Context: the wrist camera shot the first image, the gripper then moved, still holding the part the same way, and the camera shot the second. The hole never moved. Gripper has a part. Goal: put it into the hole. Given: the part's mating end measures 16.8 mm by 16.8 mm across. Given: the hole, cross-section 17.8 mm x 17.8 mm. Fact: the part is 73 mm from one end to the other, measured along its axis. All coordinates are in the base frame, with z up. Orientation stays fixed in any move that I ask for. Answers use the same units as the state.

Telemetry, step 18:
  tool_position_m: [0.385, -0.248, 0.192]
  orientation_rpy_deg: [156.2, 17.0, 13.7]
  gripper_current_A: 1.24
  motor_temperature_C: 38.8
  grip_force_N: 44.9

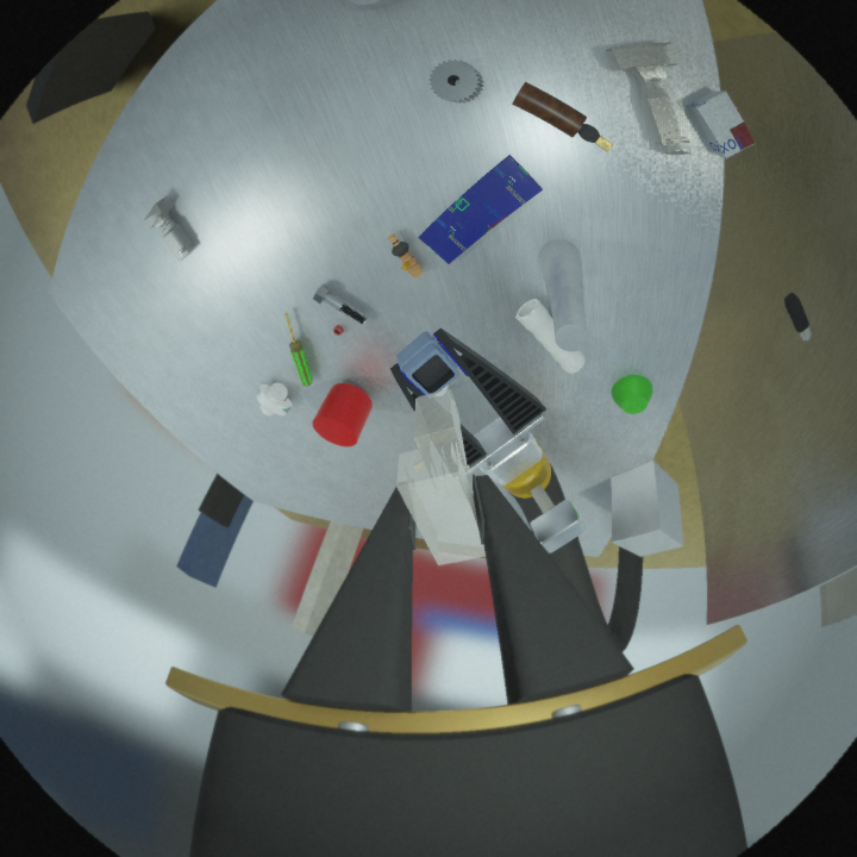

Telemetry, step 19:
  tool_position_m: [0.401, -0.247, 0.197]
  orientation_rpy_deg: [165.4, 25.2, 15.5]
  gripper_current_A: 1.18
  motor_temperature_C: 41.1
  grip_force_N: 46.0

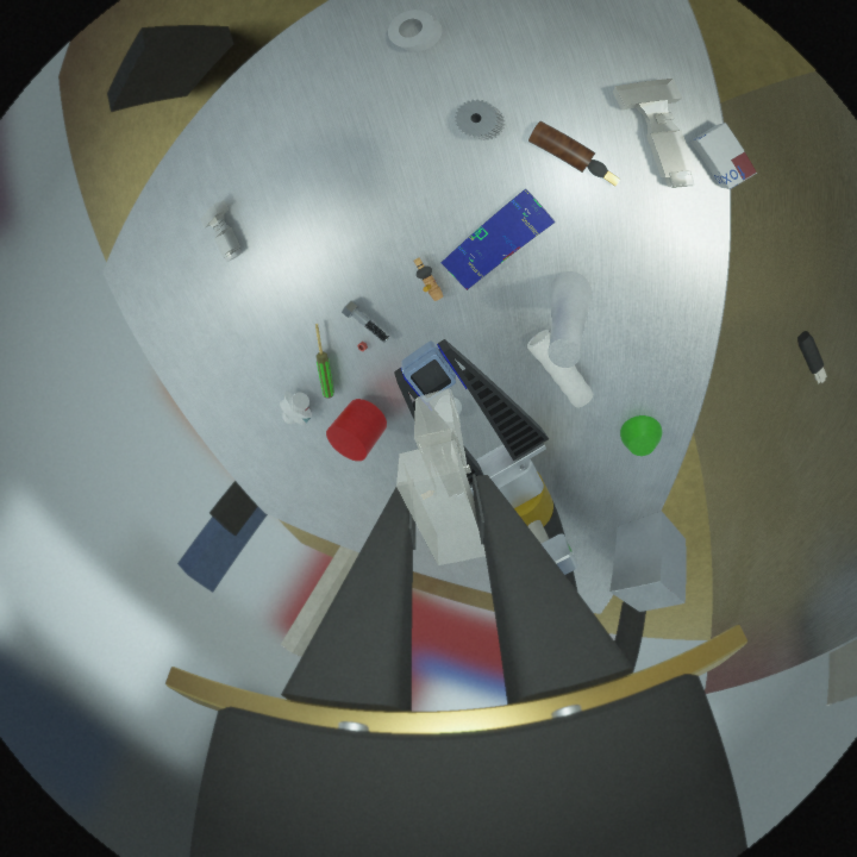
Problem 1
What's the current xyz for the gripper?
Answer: [0.401, -0.247, 0.197]
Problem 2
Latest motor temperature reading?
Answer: 41.1 C
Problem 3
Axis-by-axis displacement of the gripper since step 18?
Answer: [0.016, 0.001, 0.005]
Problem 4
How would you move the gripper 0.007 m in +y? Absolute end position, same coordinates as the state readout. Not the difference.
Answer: [0.401, -0.240, 0.197]
